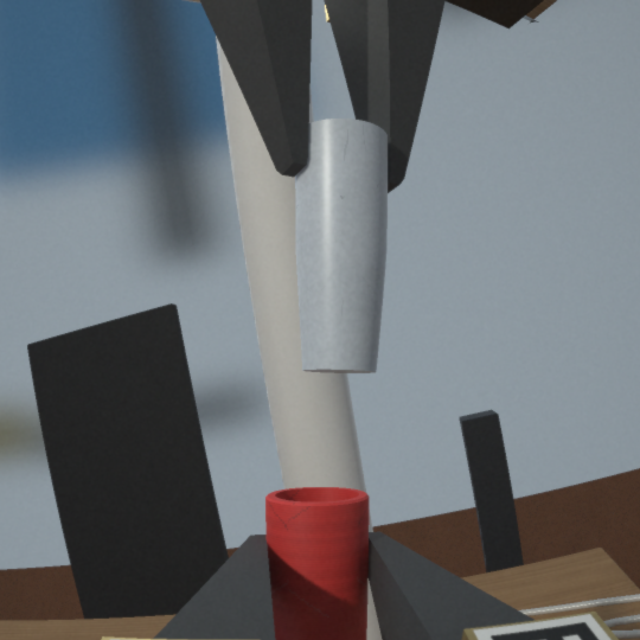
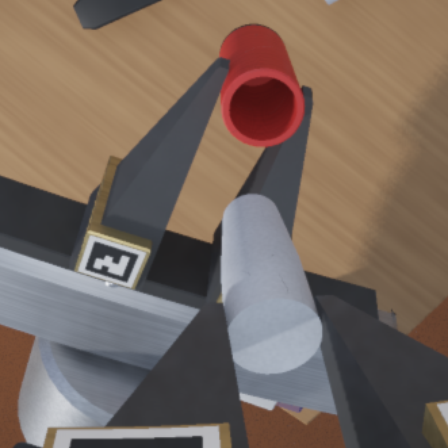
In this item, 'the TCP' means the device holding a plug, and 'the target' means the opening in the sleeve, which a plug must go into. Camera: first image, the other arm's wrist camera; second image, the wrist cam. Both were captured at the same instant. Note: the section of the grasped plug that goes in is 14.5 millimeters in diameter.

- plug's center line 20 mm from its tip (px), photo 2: (261, 273)
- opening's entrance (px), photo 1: (317, 494)

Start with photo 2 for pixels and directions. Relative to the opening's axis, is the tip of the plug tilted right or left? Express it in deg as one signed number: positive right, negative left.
-3

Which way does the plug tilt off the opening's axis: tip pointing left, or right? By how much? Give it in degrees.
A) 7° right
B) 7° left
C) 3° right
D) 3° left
D
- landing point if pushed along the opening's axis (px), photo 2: (246, 172)
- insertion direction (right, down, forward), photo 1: [0.01, 1.00, -0.05]
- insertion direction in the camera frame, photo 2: [0.01, -0.34, 0.94]
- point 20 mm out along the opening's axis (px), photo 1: (315, 383)
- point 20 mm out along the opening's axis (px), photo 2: (270, 145)
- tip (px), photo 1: (339, 371)
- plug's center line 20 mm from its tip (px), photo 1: (341, 244)

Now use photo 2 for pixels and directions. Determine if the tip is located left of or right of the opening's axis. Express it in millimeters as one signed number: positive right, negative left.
-5.8

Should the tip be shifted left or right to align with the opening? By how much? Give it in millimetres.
5.8 mm right
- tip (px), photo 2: (251, 219)
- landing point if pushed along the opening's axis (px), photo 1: (340, 510)
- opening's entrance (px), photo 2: (263, 109)
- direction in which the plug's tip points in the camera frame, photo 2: [-0.03, -0.34, 0.94]
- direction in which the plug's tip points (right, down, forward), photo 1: [-0.03, 1.00, -0.07]

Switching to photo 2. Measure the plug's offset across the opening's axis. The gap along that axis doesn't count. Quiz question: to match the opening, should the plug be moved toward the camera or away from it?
Toward it

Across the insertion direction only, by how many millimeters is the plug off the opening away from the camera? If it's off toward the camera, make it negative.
+14.9 mm
